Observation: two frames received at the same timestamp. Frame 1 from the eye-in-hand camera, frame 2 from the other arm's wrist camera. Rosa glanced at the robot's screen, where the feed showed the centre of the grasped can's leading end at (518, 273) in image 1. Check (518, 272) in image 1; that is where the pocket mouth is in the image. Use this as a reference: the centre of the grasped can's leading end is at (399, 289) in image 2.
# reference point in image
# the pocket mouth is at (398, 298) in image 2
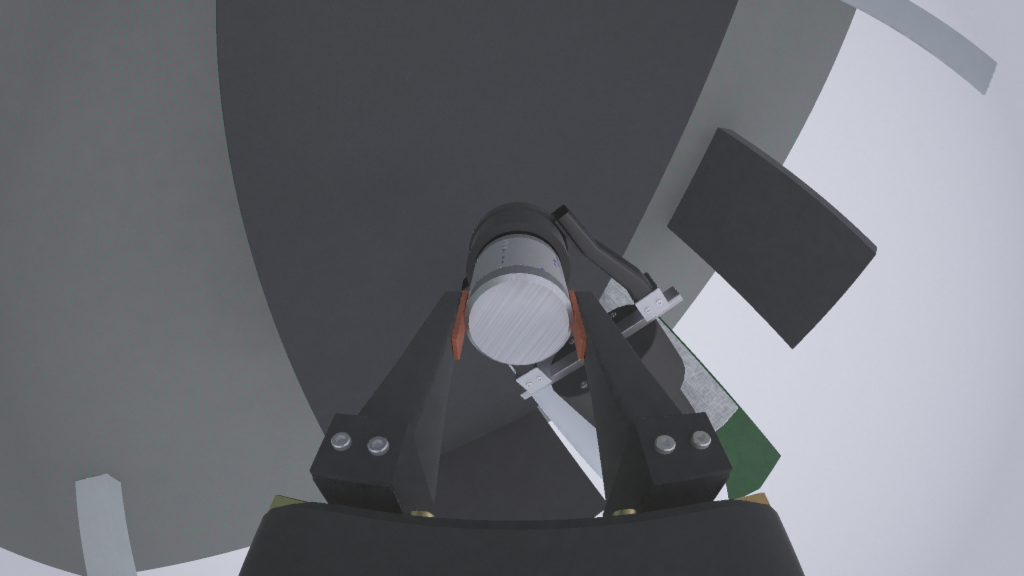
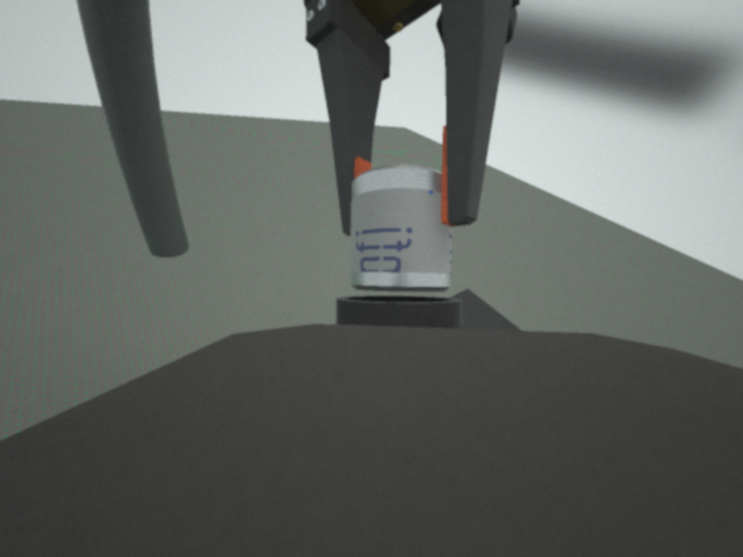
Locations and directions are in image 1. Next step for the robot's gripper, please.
Shift the grasped can 0.9 mm away from the camera. Then slide it straight in.
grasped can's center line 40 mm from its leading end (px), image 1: (518, 318)
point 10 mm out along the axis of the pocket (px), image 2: (398, 274)
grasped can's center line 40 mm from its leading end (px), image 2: (401, 195)
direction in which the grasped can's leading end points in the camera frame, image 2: [-0.02, 1.00, 0.00]
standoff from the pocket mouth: 3.6 mm
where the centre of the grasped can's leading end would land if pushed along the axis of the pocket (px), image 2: (399, 298)
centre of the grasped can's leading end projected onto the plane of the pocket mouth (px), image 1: (518, 270)
